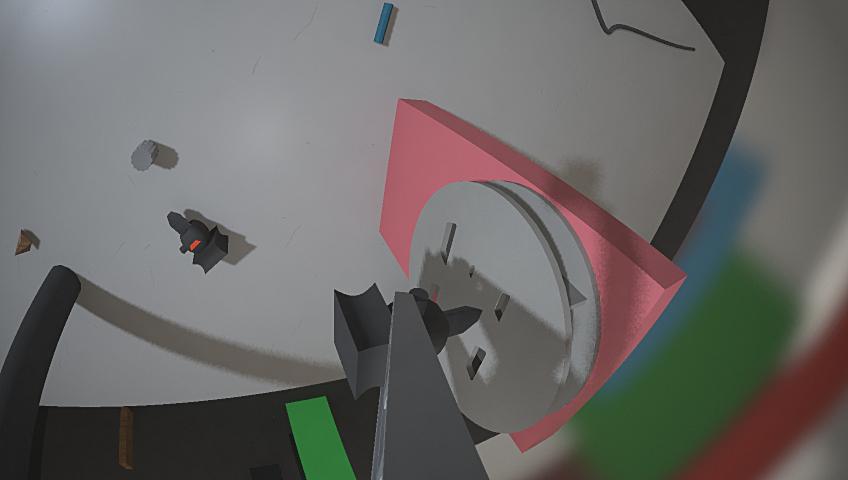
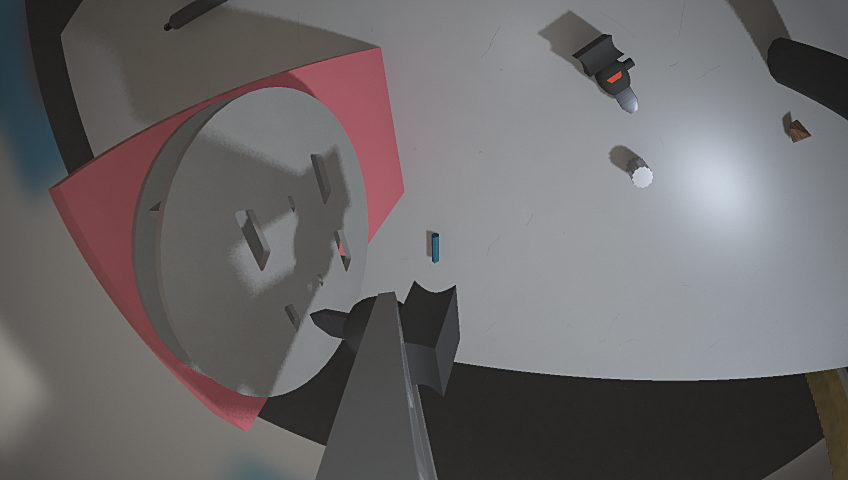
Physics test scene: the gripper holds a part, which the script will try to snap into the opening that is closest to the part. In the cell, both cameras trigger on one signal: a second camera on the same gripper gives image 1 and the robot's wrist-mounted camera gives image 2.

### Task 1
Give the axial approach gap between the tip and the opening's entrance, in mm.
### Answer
11.5

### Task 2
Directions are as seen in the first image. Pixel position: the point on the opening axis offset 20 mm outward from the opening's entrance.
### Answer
[464, 316]

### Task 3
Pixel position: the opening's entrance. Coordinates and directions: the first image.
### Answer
[501, 305]

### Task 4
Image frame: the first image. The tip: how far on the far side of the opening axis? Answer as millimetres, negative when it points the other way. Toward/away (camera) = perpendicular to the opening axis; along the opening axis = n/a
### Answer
1.6

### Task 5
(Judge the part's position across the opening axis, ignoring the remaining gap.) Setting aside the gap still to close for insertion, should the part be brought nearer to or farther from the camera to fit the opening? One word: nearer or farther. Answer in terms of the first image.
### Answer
nearer

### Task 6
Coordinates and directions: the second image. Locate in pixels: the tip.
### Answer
[313, 317]

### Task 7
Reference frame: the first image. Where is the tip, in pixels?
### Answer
[479, 314]

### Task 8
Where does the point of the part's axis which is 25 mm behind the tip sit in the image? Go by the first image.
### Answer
[428, 327]

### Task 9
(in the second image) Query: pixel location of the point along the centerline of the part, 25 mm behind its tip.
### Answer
[364, 328]

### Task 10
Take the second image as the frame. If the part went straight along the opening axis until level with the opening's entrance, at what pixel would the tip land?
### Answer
[292, 313]

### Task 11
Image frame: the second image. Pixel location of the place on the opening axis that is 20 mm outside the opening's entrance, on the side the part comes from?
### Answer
[330, 324]

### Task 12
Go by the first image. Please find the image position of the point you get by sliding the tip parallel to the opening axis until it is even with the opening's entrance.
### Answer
[499, 308]

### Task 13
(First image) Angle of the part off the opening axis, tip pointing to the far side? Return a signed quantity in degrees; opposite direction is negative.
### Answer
0

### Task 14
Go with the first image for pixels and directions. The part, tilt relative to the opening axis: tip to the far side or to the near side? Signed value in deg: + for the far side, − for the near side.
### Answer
0

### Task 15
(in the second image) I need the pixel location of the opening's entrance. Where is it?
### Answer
[294, 316]

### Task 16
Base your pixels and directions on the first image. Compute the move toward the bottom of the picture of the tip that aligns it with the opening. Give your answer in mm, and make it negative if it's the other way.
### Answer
-0.9

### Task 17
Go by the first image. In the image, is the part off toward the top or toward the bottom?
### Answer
Bottom
